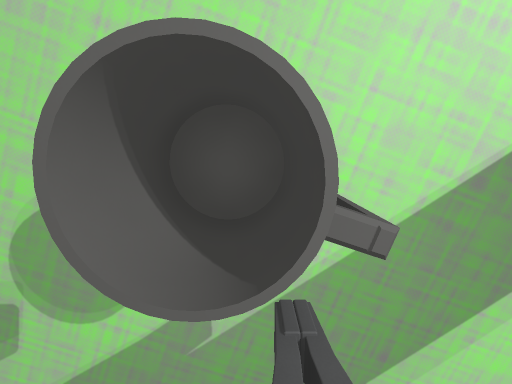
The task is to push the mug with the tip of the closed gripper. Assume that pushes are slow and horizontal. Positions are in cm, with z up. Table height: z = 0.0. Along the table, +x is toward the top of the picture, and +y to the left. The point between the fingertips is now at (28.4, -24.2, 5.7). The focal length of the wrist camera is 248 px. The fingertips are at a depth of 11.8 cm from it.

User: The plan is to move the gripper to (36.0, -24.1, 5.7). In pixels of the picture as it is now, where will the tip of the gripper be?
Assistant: (294, 162)

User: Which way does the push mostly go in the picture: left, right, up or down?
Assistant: up

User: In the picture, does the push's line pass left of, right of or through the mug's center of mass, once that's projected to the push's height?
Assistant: Right of it

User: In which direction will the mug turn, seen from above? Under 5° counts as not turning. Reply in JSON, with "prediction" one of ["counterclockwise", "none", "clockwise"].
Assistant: {"prediction": "counterclockwise"}
